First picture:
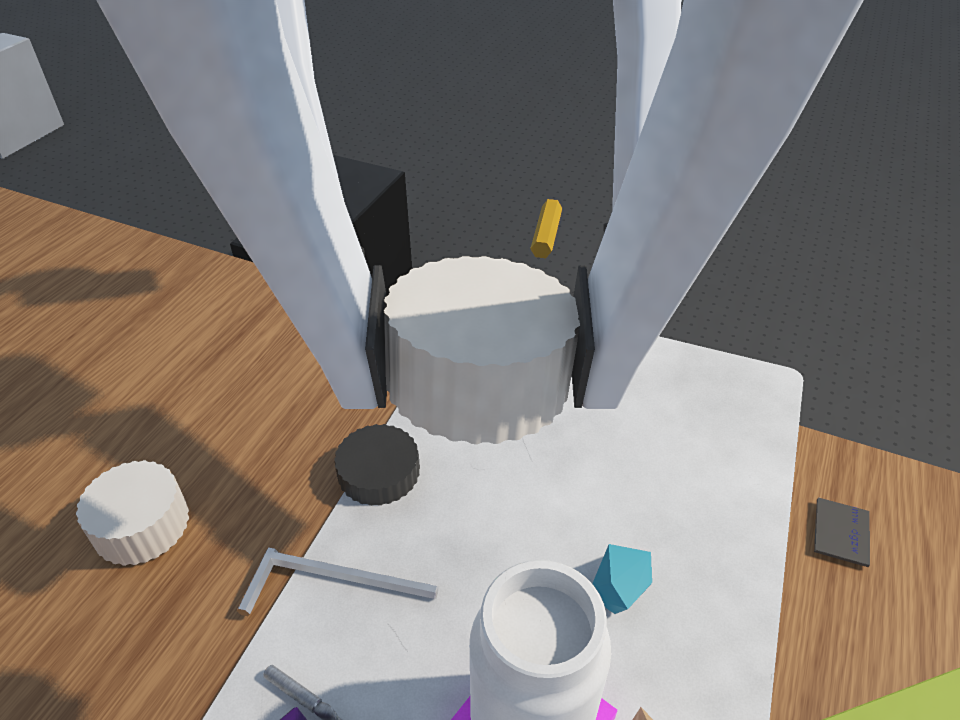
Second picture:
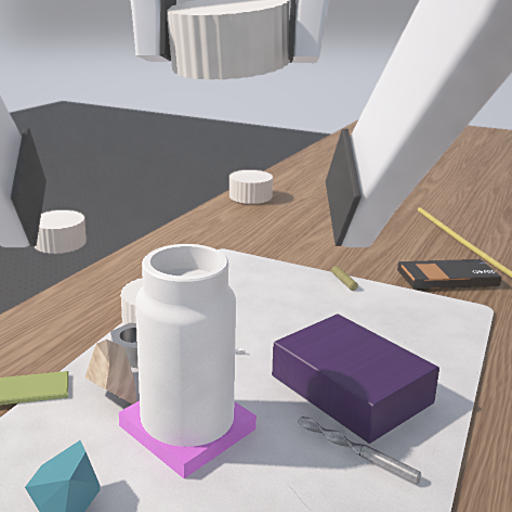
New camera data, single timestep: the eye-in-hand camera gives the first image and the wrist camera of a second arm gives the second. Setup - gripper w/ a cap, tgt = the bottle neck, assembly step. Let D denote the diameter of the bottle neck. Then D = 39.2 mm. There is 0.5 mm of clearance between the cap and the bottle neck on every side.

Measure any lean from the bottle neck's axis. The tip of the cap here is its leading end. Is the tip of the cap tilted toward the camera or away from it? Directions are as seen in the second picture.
away

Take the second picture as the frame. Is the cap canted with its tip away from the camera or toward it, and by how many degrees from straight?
Tip away from the camera, 5.9°

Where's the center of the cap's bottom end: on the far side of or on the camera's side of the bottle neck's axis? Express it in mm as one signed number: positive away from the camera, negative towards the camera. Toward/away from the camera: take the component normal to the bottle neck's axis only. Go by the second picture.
-16.5

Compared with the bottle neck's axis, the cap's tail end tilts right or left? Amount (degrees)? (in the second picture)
4.2 degrees left

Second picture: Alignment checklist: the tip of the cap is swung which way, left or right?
right
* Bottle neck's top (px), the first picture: [543, 614]
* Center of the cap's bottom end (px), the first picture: [477, 380]
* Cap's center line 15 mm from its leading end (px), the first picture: [481, 330]
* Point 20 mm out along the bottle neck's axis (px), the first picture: [547, 580]
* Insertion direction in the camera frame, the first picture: [0.00, 0.72, 0.69]
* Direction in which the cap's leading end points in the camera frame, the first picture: [-0.06, 0.79, 0.61]
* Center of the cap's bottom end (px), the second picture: [230, 64]
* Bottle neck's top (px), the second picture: [185, 260]
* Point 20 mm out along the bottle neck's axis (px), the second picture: [184, 219]
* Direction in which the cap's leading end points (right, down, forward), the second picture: [0.09, 0.90, 0.43]
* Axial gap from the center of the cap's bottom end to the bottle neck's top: 88.9 mm
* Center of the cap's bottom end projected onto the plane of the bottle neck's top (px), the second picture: [227, 277]
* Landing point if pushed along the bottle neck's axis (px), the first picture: [478, 573]
